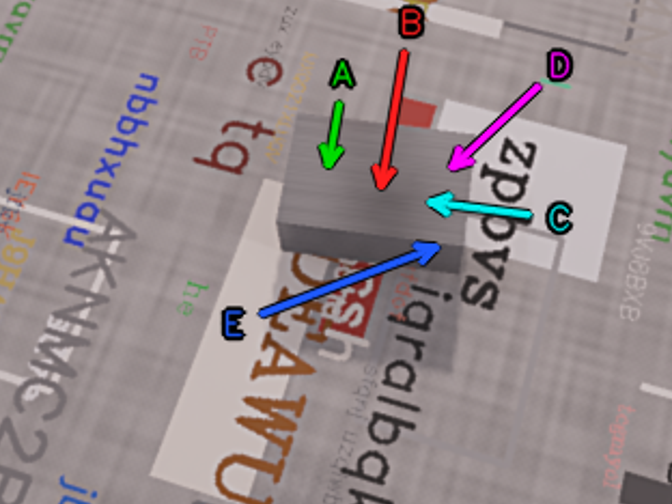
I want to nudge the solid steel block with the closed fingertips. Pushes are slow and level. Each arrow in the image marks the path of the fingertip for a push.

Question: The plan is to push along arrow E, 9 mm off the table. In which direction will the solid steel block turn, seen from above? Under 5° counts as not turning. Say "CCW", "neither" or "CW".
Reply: CCW
